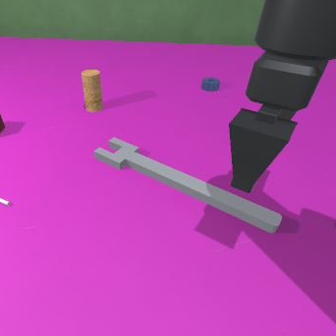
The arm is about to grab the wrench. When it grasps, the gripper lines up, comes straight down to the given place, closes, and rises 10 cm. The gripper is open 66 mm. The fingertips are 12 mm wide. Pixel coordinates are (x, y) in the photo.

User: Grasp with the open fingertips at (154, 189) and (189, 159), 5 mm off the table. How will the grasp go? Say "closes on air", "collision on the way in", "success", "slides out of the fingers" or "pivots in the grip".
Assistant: success
